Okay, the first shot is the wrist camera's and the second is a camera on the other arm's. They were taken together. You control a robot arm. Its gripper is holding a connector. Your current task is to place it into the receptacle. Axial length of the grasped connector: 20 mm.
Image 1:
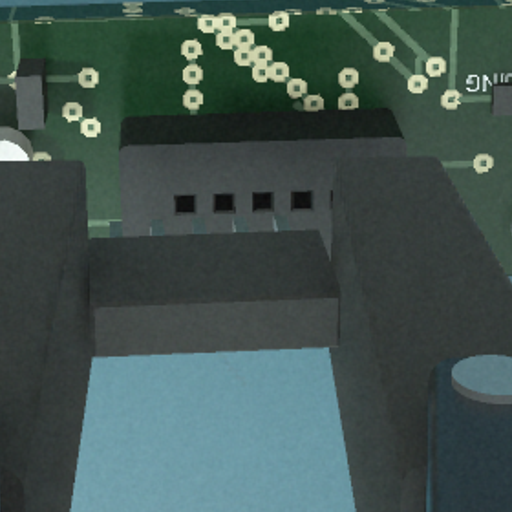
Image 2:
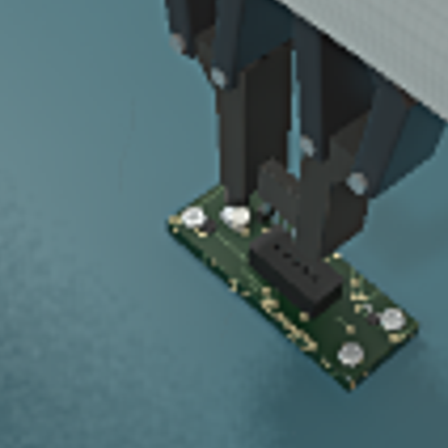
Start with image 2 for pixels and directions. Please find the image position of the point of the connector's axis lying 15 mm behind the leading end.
[290, 195]

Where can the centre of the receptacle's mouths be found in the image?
[296, 262]

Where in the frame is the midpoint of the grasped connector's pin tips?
[284, 229]

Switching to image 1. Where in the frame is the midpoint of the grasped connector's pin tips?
[197, 223]

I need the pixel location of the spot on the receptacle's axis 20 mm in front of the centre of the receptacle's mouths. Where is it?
[278, 294]

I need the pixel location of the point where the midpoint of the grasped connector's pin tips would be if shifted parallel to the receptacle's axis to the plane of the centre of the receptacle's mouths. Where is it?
[195, 192]

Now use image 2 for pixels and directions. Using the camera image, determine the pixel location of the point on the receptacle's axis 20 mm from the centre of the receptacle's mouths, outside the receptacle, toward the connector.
[301, 215]

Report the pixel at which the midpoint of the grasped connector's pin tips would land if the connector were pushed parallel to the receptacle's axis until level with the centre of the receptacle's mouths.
[283, 246]

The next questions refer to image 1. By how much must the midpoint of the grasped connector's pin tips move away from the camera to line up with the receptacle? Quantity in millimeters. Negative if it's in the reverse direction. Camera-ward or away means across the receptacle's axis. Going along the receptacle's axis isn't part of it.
1.7

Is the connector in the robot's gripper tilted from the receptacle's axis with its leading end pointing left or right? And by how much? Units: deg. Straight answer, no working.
2.7° left

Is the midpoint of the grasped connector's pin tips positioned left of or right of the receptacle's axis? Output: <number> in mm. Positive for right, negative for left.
-5.9

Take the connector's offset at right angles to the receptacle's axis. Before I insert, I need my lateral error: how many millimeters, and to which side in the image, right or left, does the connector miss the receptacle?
5.9 mm, left

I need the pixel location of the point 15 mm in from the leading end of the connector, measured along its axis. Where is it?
[211, 297]

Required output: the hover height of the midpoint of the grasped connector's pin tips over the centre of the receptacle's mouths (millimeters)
7.6

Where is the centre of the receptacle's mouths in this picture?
[263, 202]
